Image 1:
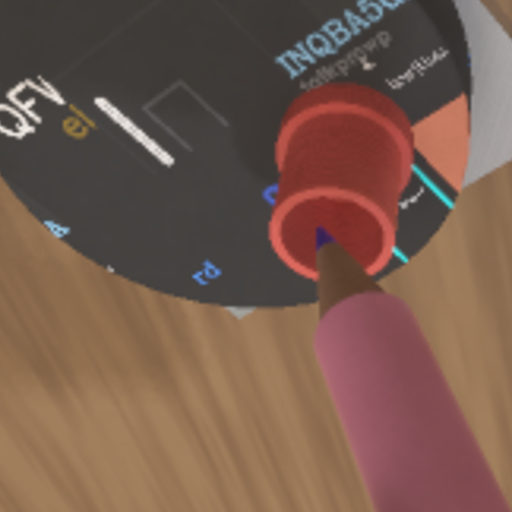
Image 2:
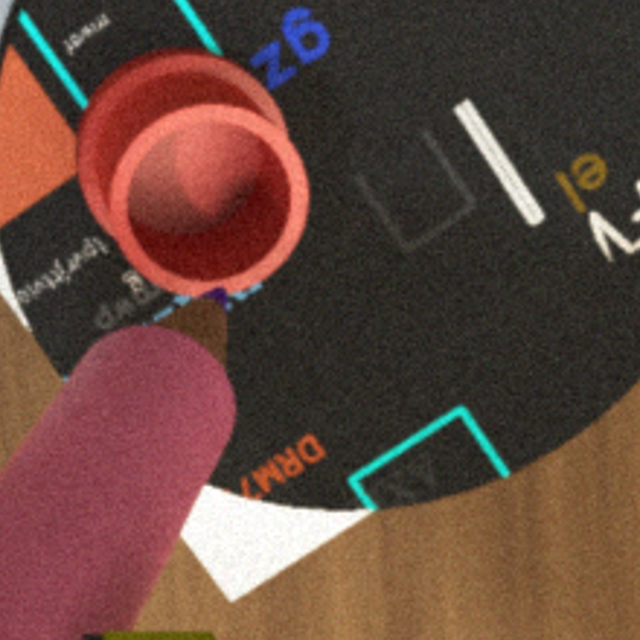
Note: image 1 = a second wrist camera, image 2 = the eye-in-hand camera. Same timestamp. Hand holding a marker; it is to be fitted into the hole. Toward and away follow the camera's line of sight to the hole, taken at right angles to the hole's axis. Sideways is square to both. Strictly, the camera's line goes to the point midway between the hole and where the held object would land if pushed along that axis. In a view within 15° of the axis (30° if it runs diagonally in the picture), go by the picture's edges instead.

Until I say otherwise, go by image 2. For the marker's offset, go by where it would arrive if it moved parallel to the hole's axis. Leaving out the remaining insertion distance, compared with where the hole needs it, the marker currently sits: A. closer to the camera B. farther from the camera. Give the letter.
B

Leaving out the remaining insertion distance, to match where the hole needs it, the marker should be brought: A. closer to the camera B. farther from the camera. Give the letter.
A

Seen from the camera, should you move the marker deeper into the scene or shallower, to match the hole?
Shallower

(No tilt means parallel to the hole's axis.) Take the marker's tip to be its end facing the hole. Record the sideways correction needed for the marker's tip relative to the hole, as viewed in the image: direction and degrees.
Left, 20°

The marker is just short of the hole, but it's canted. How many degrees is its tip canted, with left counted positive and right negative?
-20°
